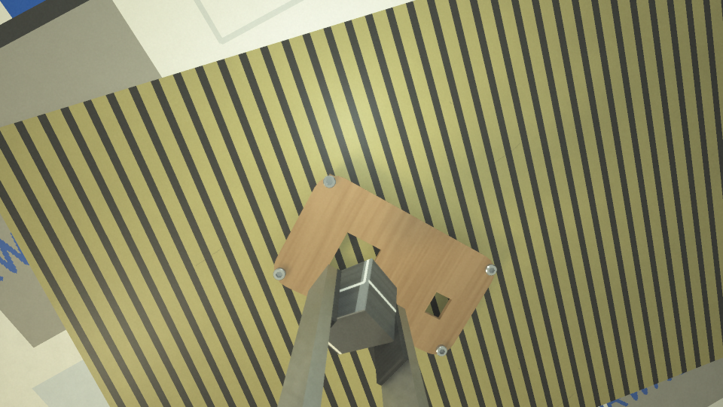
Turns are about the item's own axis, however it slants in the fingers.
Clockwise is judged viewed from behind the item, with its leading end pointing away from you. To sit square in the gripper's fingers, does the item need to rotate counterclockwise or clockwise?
counterclockwise
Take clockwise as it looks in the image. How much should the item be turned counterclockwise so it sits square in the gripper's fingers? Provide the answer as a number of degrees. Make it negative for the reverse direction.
21
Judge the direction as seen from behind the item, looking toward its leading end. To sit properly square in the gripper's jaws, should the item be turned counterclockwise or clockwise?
counterclockwise
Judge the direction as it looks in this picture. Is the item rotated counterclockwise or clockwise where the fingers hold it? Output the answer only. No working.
clockwise
